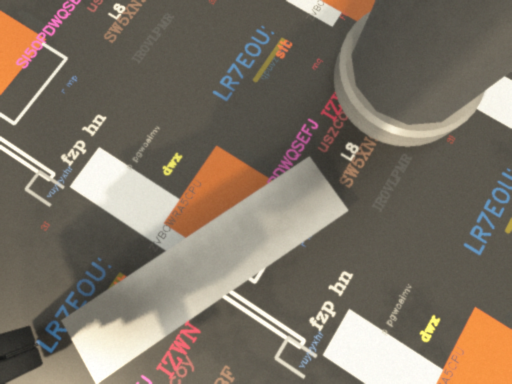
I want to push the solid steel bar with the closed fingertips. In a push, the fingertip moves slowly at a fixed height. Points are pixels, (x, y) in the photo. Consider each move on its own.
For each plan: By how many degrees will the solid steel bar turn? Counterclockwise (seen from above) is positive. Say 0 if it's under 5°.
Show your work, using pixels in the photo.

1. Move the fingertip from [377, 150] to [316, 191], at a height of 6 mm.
Center of mass: [210, 263]
The line of the push goes through the center of mass.
That leaves almost no lever to turn it.
Answer: 0

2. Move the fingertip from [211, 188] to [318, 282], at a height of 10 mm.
Center of mass: [210, 263]
Looking along the push, its line passes 33 mm left of the center of mass.
Pushing on the left turns it clockwise.
Answer: -42

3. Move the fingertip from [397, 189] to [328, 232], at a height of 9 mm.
Center of mass: [210, 263]
Looking along the push, its line passes 20 mm left of the center of mass.
The fingertip meets that side 69° from head-on, so it slides along it, and the force ends up near the center of mass.
Answer: 0

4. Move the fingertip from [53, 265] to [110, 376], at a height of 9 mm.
Center of mass: [210, 263]
Looking along the push, its line passes 76 mm right of the center of mass.
Pushing on the right turns it counterclockwise.
Answer: 26

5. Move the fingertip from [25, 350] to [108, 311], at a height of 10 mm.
Center of mass: [210, 263]
The line of the push goes through the center of mass.
That leaves almost no lever to turn it.
Answer: 0
